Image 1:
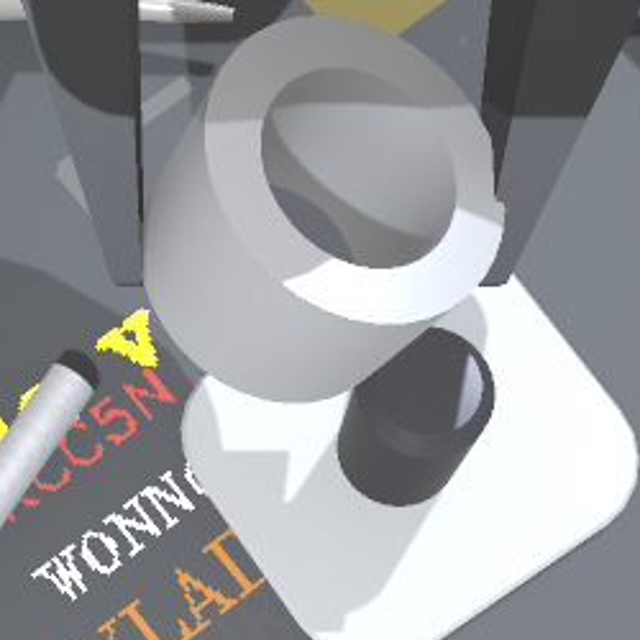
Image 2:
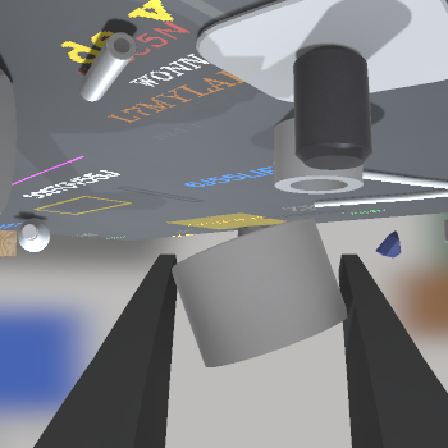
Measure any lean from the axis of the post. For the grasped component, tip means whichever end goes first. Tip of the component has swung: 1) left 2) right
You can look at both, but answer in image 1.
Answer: 1
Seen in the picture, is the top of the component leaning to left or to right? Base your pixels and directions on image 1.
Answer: right
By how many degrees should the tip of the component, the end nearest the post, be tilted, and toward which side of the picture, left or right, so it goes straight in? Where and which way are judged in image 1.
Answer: 19° to the right
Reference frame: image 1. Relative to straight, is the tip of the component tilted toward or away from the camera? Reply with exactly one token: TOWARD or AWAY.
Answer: TOWARD
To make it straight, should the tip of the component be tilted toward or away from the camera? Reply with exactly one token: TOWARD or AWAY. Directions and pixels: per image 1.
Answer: AWAY
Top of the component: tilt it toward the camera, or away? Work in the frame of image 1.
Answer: Toward
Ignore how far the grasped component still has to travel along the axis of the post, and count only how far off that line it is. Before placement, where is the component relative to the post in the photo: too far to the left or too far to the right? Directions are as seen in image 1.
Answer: It's too far to the left.
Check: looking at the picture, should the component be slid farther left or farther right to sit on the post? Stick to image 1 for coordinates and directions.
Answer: Farther right
